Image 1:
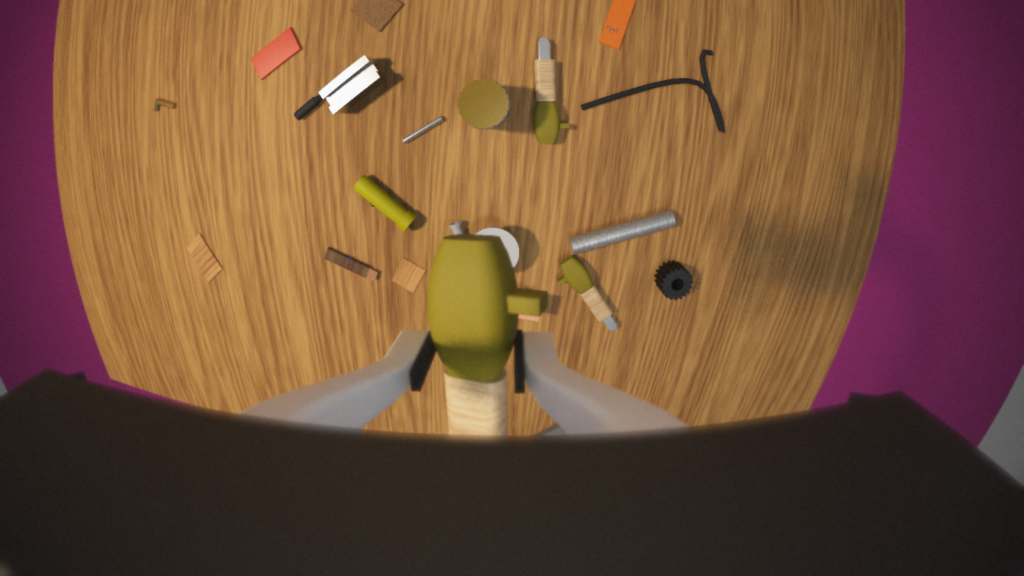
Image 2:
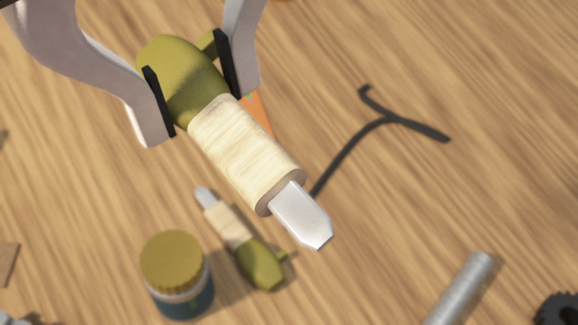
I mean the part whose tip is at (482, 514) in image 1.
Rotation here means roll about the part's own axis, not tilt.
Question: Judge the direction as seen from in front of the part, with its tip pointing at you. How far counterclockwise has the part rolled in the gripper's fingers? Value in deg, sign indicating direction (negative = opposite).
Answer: 20

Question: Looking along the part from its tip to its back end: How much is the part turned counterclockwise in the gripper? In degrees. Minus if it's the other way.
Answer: 20
